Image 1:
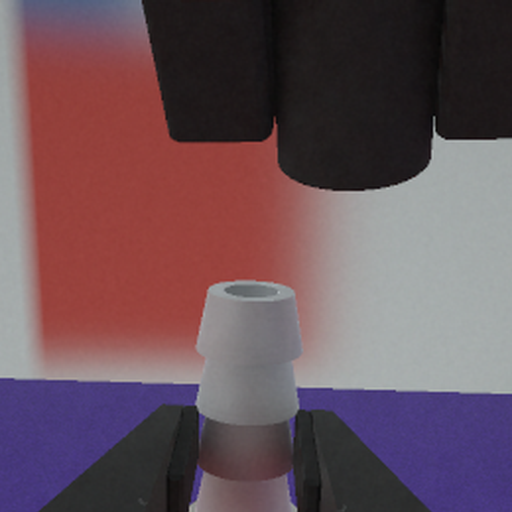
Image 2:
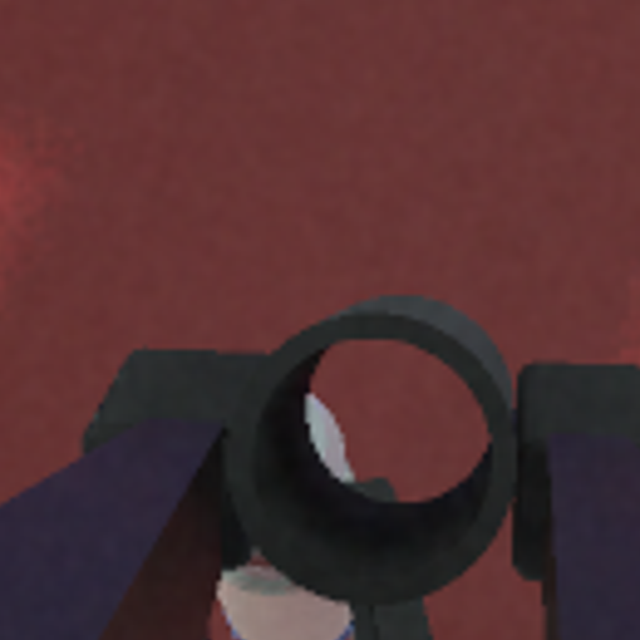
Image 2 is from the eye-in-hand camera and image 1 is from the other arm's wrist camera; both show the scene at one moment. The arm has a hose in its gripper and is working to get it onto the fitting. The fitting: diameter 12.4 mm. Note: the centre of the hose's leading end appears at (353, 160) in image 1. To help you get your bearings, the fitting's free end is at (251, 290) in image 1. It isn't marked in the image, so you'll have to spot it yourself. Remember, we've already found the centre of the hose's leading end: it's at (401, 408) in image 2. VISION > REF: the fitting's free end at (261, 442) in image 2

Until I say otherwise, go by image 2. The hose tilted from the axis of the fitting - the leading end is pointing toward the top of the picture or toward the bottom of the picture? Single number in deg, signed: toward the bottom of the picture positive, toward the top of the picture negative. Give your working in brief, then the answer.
Leading end at (401, 408)
30 mm back along its center line: (374, 453)
If it were straight, that would be at (411, 294)
The difference has a component of 153.6 px toward the bottom of the picture
At about 17.82 px/mm, that's 153.6 / 17.82 = 8.6 mm
Its tail end leans asin(8.6 / 30) = 17° that way, so its leading end points toward the top of the picture
Final answer: -17

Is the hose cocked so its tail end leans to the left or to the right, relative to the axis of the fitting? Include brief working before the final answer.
Leading end at (401, 408)
30 mm back along its center line: (374, 453)
If it were straight, that would be at (411, 294)
The difference has a component of 35.5 px to the left
At about 18.15 px/mm, that's 35.5 / 18.15 = 2.0 mm
Its tail end leans asin(2.0 / 30) = 4° that way, so its leading end points to the right
Final answer: left

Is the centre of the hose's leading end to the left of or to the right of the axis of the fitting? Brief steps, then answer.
Leading end at (401, 408), fitting at (261, 442)
Gap along the axis ≈ 14.1 mm
Pushed straight on, it lands at (397, 448)
Its miss has a component of 136.5 px to the right
Scale that way ≈ 13.47 px/mm
Offset = 136.5 / 13.47 = 10.1 mm
Final answer: right

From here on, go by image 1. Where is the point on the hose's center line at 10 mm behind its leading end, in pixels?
(355, 54)

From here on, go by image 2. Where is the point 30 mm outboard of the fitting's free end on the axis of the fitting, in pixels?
(241, 347)

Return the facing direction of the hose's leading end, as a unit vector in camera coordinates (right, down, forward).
[0.03, 0.06, 1.00]

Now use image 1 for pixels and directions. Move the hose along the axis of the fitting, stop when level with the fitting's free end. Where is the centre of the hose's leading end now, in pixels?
(341, 297)

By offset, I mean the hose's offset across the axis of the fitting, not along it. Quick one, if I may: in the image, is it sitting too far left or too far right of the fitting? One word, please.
right

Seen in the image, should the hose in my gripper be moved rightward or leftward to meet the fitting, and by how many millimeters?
Leftward, 10.1 mm

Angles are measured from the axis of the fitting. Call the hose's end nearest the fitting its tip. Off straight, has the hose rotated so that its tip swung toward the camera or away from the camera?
Away from the camera
